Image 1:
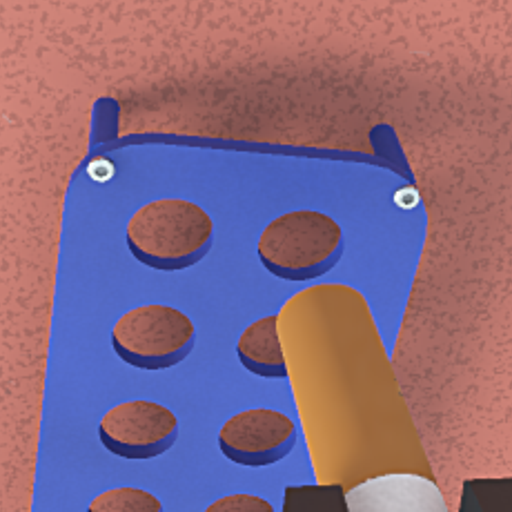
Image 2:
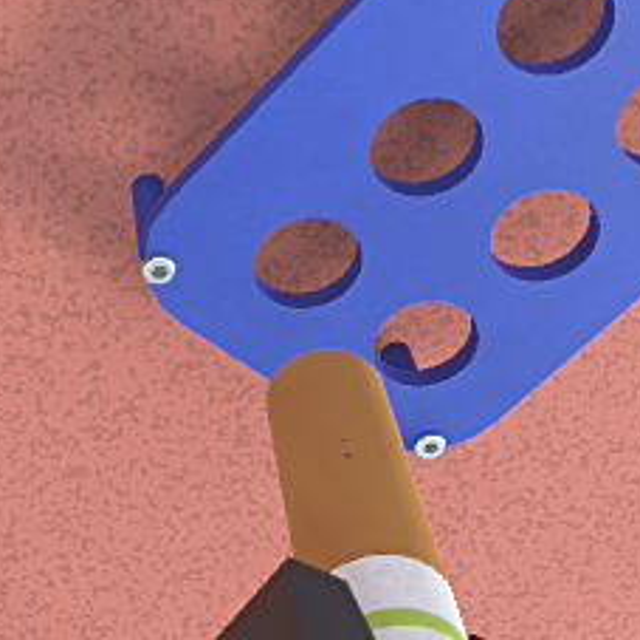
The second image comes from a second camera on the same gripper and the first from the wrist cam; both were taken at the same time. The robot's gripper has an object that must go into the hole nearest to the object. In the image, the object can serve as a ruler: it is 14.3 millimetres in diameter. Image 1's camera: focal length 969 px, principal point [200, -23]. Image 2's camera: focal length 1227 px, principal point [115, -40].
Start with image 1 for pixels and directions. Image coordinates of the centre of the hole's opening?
[301, 246]

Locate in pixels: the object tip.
[321, 317]

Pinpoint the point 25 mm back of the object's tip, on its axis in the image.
[370, 464]

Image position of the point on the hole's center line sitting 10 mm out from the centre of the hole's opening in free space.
[310, 286]

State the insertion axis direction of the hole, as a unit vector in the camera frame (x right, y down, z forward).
[-0.05, -0.40, 0.92]

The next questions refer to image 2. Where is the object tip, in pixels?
[324, 397]

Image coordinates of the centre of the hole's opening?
[307, 263]

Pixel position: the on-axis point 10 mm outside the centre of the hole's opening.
[322, 312]

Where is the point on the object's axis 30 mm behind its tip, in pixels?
[376, 599]

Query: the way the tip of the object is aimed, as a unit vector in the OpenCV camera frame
[0.00, -0.31, 0.95]

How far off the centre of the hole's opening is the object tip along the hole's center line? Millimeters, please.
21.2 mm

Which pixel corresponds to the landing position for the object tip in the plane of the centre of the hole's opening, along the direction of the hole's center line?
[292, 283]

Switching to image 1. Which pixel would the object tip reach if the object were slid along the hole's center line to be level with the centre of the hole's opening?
[301, 228]

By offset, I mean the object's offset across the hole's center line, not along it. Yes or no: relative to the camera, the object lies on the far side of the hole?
No

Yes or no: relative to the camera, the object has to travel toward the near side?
No

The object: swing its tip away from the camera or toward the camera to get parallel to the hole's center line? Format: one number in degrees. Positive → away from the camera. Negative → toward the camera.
+4

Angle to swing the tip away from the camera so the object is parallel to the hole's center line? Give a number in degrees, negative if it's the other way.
+4

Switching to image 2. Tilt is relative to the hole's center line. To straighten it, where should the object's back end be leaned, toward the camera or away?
It should be leaned away from the camera.

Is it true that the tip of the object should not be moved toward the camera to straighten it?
No
